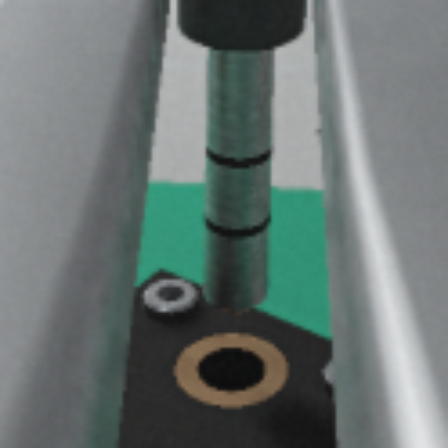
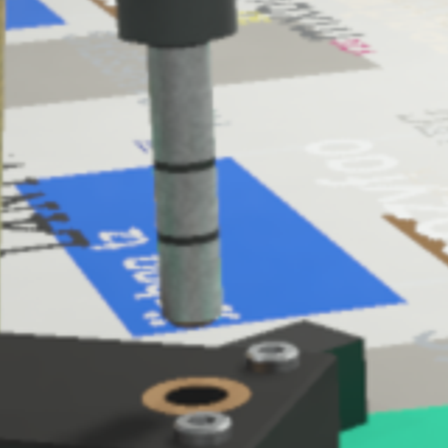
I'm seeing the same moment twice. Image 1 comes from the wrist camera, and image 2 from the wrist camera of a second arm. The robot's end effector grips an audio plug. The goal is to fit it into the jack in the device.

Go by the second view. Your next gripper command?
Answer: It's lined up and straight, so push it straight in.
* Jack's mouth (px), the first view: (231, 369)
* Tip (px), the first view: (235, 299)
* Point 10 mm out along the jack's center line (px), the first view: (233, 282)
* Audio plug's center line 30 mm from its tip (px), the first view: (241, 22)
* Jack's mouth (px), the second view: (196, 396)
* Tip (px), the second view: (192, 321)
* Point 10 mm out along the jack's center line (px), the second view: (191, 303)
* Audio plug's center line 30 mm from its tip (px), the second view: (177, 33)
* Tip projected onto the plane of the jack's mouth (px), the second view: (196, 396)
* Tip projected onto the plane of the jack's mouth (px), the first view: (234, 369)

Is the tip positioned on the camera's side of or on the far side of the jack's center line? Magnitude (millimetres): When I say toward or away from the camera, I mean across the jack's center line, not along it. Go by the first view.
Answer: 0.0 mm
